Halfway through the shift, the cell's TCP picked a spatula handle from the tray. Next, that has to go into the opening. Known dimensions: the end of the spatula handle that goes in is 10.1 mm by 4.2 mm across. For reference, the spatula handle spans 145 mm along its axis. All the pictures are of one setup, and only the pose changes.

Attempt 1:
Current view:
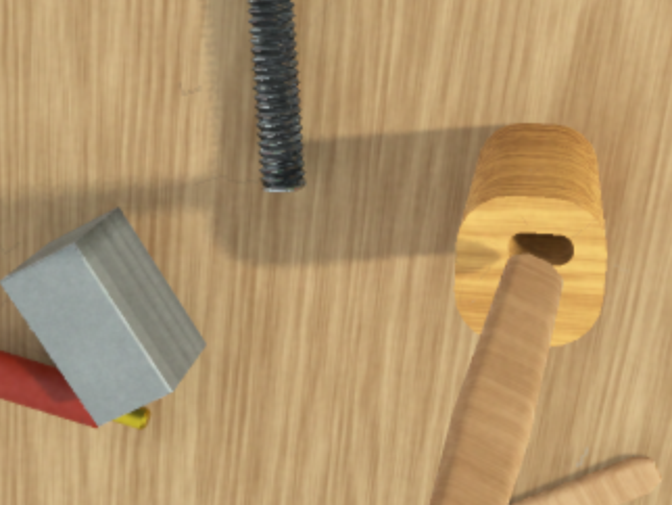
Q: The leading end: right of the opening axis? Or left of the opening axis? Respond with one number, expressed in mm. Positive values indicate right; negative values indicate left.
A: 0
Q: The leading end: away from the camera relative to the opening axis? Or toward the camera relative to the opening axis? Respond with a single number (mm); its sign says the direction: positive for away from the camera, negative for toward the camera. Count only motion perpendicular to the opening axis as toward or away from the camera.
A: 0
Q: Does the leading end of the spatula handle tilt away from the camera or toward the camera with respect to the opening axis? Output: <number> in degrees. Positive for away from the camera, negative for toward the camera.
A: -1.5
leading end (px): (537, 265)

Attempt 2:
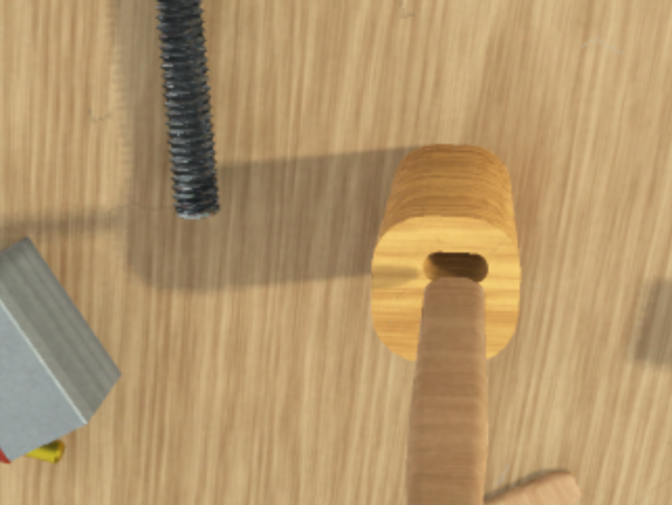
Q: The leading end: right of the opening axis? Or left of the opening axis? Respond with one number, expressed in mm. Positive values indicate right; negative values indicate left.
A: 0
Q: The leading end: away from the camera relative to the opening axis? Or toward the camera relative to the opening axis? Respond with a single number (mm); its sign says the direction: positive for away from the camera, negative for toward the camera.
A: 0
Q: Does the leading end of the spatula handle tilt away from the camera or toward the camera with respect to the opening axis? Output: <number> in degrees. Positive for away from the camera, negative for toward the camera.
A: 0.0
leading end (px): (454, 284)

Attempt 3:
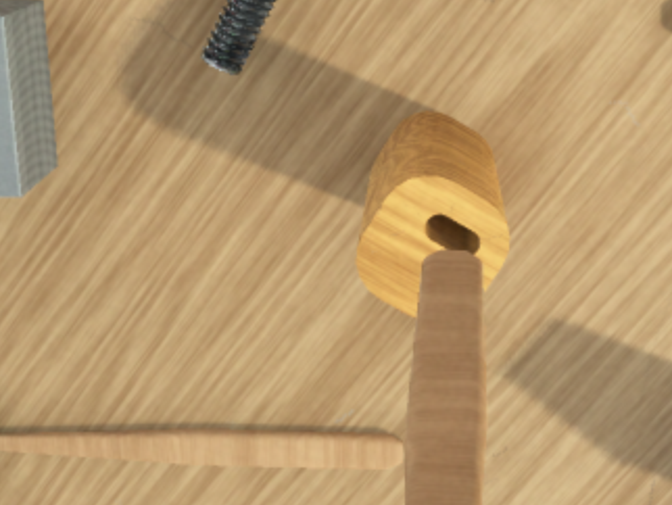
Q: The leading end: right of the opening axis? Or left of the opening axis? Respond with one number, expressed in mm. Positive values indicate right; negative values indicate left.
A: 0
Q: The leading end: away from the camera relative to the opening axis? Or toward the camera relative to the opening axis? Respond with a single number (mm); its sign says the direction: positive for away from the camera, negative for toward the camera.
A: -6
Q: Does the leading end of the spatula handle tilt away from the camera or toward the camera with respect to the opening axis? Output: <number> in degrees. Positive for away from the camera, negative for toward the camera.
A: -1.7
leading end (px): (452, 256)

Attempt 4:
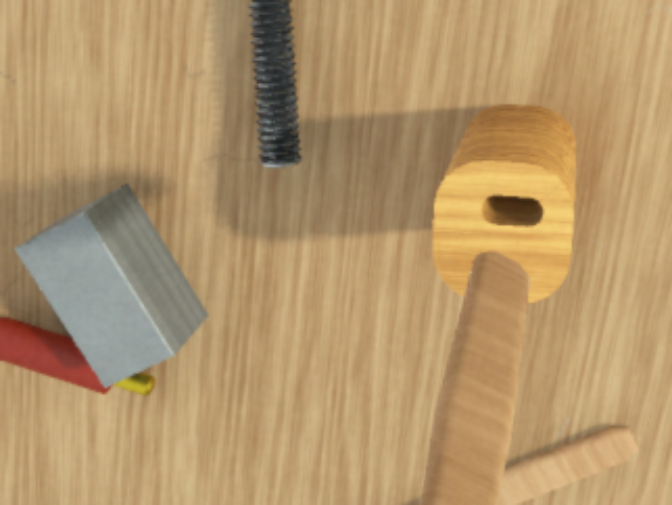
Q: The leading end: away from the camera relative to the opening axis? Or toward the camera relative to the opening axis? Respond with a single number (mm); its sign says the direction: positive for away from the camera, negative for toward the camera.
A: 2
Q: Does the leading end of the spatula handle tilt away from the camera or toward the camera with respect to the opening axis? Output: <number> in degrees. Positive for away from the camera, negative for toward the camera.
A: -2.7
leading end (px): (503, 262)

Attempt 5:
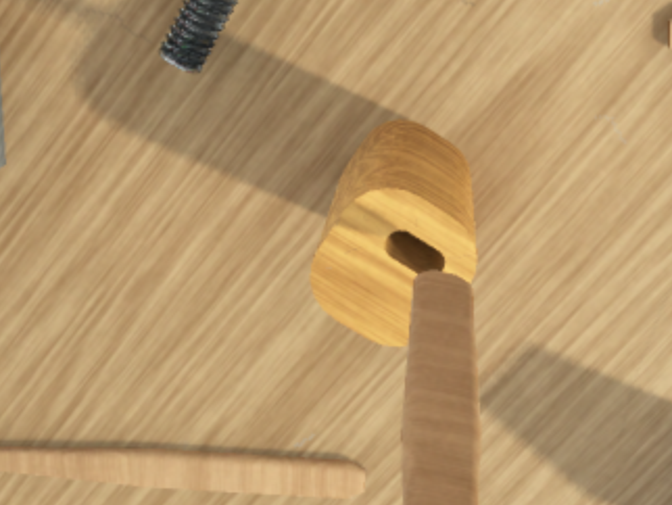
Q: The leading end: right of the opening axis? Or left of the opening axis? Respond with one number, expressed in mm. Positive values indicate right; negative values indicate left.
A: 5
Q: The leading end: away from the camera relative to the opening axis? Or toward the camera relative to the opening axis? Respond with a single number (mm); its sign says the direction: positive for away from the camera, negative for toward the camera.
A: 0
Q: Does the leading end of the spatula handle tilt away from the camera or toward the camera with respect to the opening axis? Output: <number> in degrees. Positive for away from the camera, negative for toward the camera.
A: 0.0
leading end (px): (442, 278)

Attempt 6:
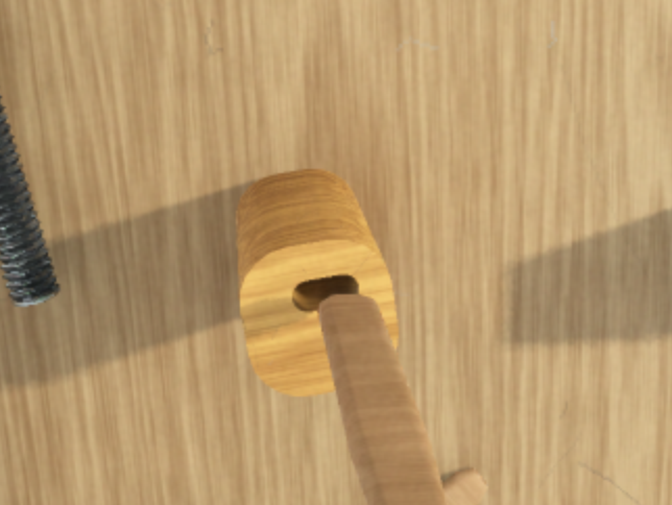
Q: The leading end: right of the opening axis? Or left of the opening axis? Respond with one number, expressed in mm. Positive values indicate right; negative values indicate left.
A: 3
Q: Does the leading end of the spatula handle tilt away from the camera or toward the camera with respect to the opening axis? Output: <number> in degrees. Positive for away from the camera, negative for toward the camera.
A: 0.0
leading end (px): (345, 301)

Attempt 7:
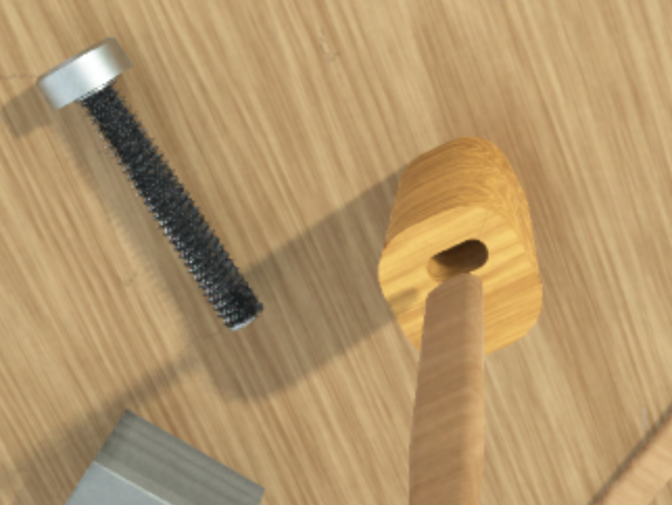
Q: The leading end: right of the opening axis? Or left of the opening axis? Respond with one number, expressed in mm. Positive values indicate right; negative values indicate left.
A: 0
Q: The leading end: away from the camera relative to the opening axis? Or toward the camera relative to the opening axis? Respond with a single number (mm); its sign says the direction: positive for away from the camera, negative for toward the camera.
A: 1
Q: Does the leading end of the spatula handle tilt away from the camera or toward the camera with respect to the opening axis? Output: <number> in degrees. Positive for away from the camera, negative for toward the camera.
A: 0.0
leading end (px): (454, 284)

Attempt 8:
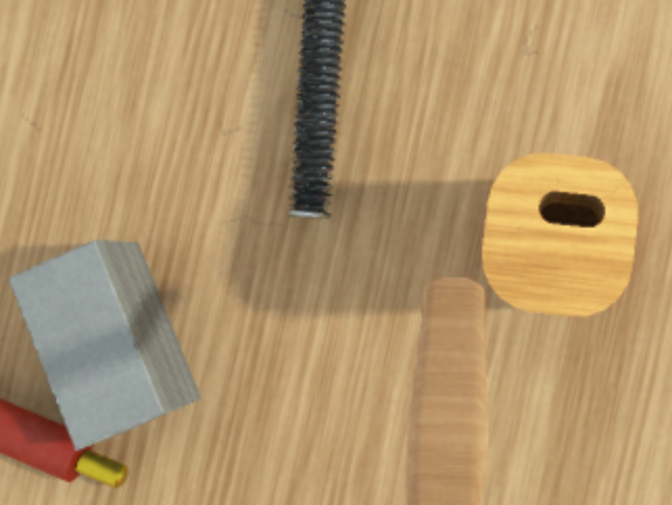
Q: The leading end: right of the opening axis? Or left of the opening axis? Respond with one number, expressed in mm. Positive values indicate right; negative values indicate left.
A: -20
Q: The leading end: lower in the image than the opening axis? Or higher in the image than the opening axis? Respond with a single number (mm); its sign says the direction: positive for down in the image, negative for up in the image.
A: 13
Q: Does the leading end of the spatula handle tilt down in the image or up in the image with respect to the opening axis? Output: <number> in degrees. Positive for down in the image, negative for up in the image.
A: -20.5
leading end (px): (454, 284)
